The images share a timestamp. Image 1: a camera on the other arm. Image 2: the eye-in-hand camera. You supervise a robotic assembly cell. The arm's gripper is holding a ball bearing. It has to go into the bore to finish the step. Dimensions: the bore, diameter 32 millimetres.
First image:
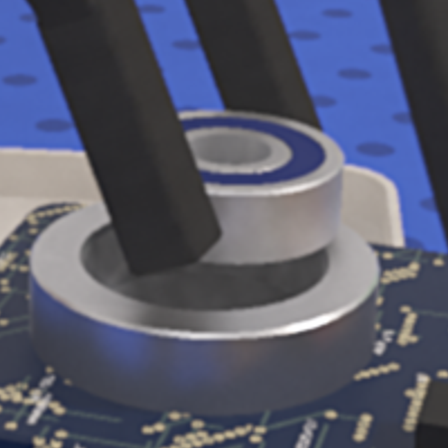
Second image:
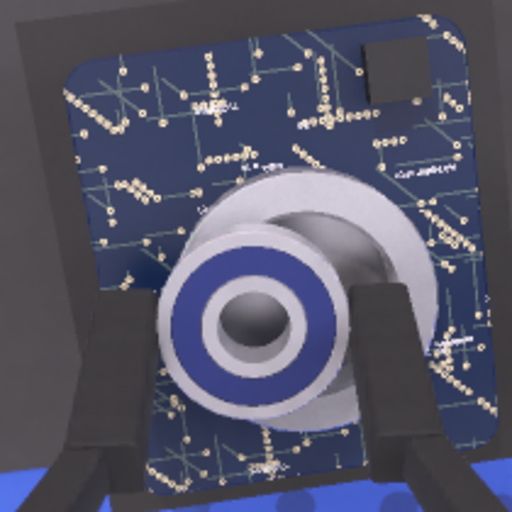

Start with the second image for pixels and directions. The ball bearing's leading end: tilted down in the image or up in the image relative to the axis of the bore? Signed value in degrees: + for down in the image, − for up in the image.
+1
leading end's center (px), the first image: [225, 216]
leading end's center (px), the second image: [254, 313]
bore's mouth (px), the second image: [306, 306]
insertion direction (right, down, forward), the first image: [-0.02, 0.97, 0.25]
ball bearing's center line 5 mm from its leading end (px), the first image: [227, 182]
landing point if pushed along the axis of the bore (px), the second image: [254, 310]
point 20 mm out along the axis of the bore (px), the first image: [208, 115]
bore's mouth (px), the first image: [204, 255]
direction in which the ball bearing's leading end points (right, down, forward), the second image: [-0.06, -0.21, 0.98]
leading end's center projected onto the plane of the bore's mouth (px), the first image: [225, 230]
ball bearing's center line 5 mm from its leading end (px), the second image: [254, 320]
